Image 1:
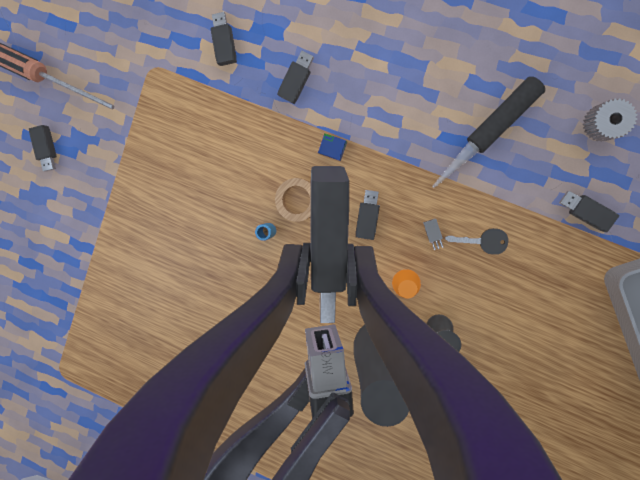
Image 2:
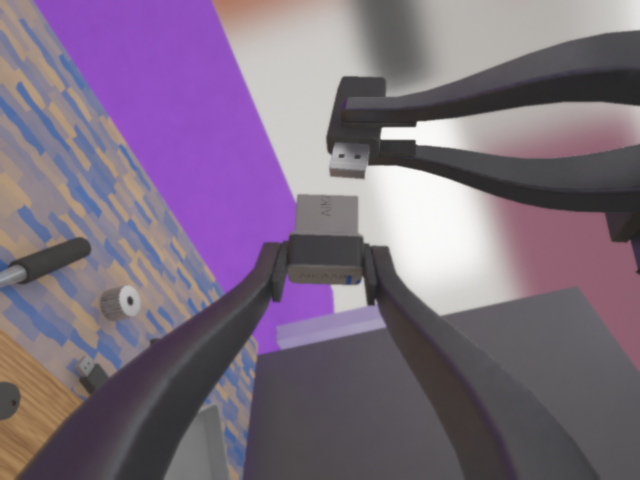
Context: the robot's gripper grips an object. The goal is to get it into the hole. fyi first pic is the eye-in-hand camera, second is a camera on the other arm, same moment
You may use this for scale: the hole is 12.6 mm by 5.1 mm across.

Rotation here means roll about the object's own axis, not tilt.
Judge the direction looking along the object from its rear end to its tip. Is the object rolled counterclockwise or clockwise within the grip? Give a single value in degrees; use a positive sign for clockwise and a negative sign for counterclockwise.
-4

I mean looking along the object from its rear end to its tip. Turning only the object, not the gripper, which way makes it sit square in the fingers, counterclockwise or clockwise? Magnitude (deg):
4° clockwise

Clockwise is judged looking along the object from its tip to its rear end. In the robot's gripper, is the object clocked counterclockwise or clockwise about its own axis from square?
clockwise
